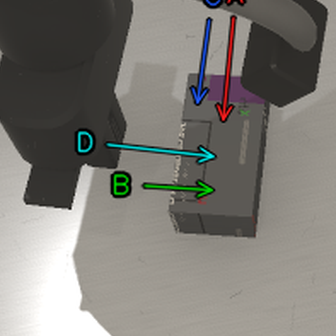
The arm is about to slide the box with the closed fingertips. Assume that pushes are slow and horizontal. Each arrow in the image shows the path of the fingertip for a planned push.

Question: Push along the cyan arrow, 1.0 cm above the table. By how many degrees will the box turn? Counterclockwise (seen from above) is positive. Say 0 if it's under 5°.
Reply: 0

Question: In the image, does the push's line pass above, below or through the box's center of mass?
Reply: Through it

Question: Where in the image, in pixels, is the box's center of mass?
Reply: [221, 154]
